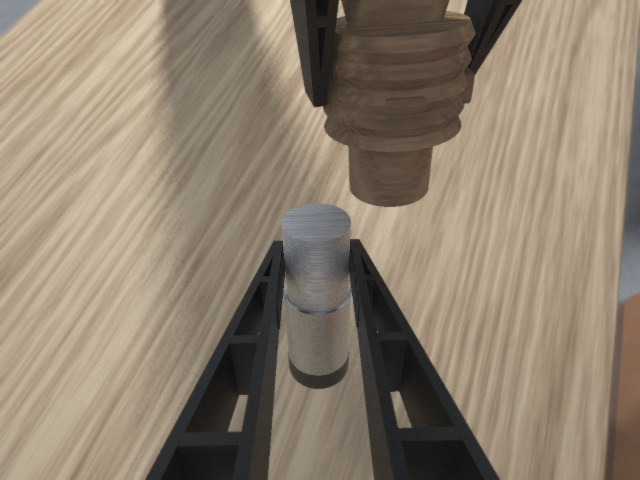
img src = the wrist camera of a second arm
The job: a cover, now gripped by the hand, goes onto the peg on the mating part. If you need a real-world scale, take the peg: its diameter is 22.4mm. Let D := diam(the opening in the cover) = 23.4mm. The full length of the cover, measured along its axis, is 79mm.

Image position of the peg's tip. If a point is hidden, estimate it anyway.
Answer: (316, 221)
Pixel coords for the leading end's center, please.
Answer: (388, 186)
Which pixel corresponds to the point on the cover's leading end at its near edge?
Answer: (390, 207)
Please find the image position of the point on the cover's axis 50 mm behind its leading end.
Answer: (394, 34)
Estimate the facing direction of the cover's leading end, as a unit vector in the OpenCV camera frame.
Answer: [0.06, 0.79, 0.61]
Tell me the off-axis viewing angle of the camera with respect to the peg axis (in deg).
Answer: 56°
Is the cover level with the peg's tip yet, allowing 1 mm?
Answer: yes
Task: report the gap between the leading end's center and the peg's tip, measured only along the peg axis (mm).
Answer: 1 mm
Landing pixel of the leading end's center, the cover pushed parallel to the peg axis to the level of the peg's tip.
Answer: (388, 188)
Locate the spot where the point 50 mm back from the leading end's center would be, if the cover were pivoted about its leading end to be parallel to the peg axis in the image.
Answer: (403, 33)
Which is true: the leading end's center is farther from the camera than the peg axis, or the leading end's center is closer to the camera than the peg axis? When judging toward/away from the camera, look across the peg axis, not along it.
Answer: farther
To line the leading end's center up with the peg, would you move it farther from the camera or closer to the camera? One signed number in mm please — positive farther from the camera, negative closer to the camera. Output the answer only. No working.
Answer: -23
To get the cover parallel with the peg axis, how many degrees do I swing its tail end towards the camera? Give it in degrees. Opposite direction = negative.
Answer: -1
